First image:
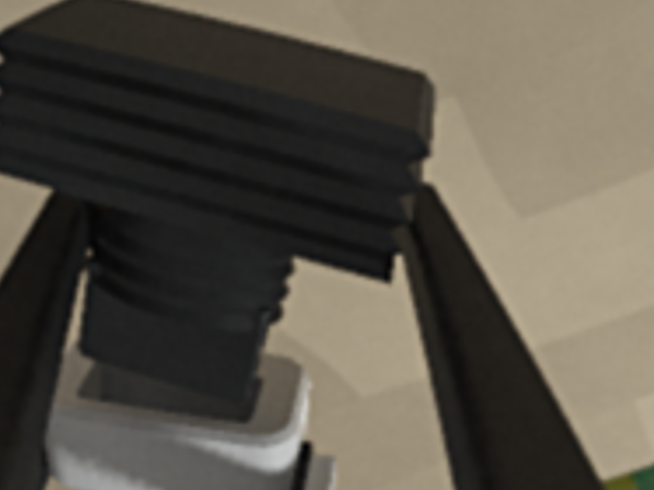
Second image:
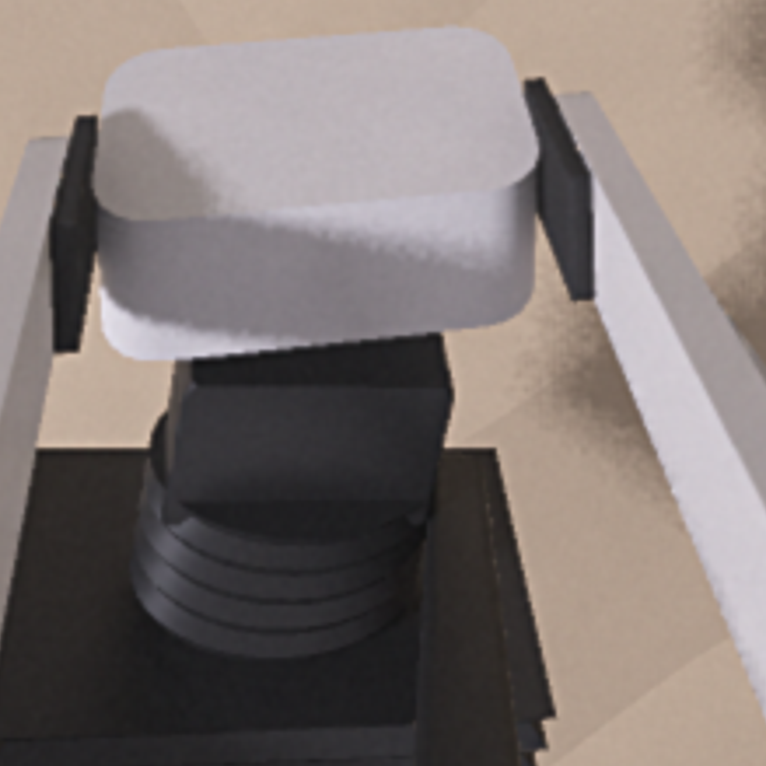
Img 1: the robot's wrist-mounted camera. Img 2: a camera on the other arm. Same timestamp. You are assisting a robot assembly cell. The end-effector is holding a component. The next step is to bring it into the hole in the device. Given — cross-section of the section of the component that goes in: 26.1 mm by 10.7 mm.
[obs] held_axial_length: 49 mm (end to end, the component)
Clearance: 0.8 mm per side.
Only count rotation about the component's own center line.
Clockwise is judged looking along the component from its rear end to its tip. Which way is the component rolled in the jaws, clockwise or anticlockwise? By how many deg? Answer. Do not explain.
12.6° clockwise
